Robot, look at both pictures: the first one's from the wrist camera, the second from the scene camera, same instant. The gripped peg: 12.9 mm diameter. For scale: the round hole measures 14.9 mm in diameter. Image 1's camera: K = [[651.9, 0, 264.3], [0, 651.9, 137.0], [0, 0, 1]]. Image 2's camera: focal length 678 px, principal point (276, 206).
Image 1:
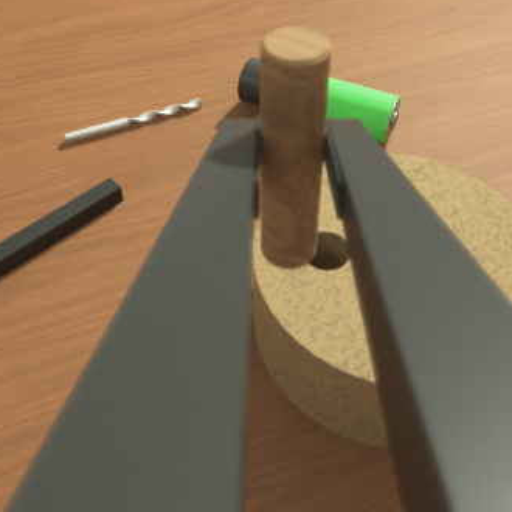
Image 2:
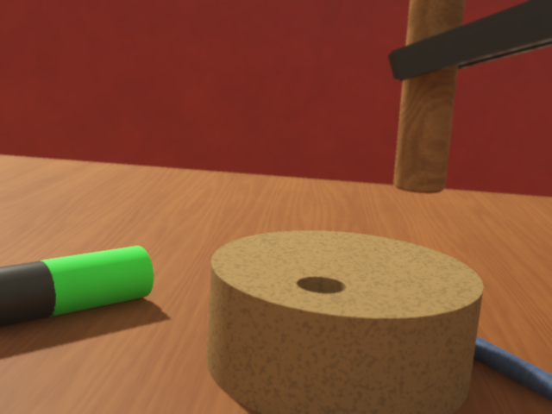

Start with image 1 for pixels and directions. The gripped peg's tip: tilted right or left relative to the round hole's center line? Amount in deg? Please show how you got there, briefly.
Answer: Tip at (288, 249)
50 mm back along its center line: (294, 71)
If it were straight, that would be at (295, 73)
The difference has a component of 0.7 px left
At about 5.47 px/mm, that's 0.7 / 5.47 = 0.1 mm
Its tail end leans asin(0.1 / 50) = 0° that way
=> 0°
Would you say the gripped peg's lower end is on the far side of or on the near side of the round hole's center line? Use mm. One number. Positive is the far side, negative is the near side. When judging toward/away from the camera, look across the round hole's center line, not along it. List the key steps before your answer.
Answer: Image 1: tip at (288, 249), round hole at (326, 250)
Image 2: tip at (418, 188), round hole at (321, 284)
Let g be the gap along the axis, d the offset away from image 1's camera, and s the offset to the right in image 1
s ≈ -9.8 mm
In image 1 it looks -0.7 mm out along the axis: 0.63 g + 0.77 d + 0.03 s = -0.7
In image 2 it looks 26.5 mm out along the axis: 0.94 g + 0.14 d + 0.3 s = 26.5
Solving: g = 35.8 mm, d = -29.8 mm
=> -29.8
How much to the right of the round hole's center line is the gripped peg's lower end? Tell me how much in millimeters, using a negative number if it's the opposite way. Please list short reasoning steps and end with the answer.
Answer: Tip at (288, 249), round hole at (326, 250)
Gap along the axis ≈ 35.6 mm
Pushed straight in, it lands at (285, 334)
Its miss has a component of 34.5 px left
Scale that way ≈ 3.52 px/mm
Offset = 34.5 / 3.52 = 9.8 mm
=> -9.8
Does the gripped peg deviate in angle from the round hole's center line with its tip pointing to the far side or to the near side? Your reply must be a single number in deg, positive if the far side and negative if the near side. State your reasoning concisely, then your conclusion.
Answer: If it were straight, the gripped peg would be seen about 39° from end-on
It's seen about 40° from end-on
Its tail end leans 40 - 39 = 1° to the far side, so its tip points to the near side
=> -1
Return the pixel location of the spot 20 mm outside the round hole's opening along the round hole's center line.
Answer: (330, 205)
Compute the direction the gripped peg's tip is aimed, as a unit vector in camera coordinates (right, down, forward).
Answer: [0.00, 0.76, 0.65]
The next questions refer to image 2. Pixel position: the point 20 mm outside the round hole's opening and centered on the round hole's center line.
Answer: (326, 220)
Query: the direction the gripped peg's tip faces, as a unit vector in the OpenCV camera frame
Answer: [-0.05, 0.97, 0.22]
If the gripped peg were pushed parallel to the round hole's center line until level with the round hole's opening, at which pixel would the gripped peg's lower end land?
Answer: (403, 319)
